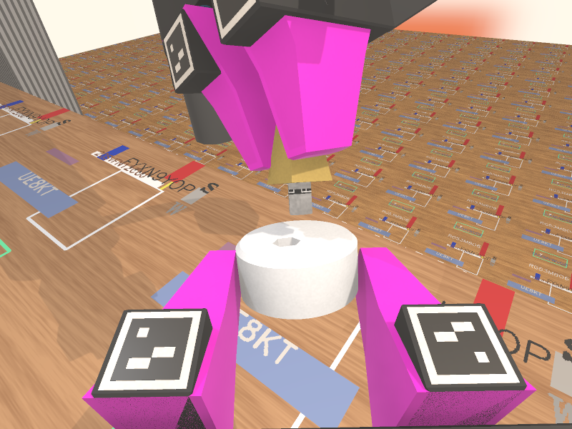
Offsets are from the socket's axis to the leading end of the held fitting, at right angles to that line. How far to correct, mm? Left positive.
4.9 mm

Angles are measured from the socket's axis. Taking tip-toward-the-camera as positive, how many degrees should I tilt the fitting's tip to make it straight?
-12 degrees

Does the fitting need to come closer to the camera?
Yes.
